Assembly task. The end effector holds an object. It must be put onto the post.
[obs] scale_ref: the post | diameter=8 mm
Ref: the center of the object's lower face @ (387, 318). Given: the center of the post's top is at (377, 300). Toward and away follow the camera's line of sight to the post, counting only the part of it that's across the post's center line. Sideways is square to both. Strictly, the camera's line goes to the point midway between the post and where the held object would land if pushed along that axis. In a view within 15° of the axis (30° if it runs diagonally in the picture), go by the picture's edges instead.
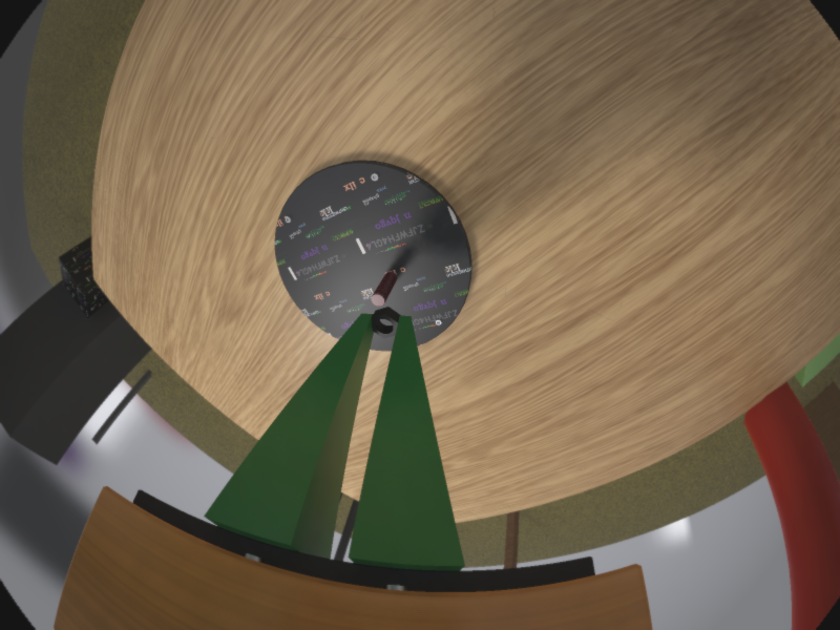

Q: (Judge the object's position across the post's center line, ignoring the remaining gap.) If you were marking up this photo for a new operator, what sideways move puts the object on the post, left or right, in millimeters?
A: Left, 9 mm
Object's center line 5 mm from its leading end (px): (385, 324)
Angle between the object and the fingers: 6 deg
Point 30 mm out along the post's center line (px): (358, 335)
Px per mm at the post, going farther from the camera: 1.5
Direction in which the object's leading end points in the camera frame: [0.14, -0.57, 0.81]
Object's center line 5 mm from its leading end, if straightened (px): (385, 324)
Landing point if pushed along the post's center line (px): (393, 305)
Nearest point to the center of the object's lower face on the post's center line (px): (370, 312)
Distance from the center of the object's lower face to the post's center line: 9 mm
